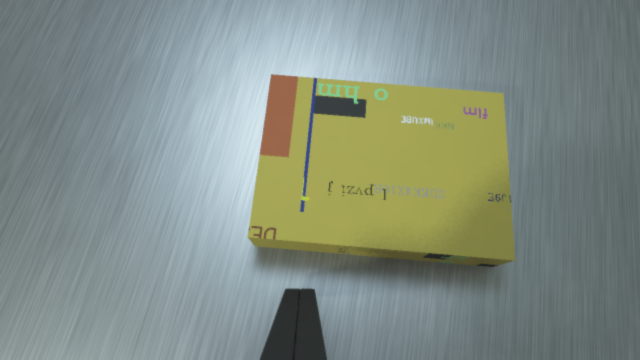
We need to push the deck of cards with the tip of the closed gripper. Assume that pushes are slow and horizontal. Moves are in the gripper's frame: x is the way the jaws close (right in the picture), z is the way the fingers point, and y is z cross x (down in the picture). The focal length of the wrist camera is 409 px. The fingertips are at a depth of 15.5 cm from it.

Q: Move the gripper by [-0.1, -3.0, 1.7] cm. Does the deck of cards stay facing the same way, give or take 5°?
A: No.

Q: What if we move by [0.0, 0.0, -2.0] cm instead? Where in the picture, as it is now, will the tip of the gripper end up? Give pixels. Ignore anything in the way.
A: [297, 324]

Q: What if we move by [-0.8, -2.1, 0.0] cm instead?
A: [279, 242]

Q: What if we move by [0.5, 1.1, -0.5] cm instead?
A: [313, 329]
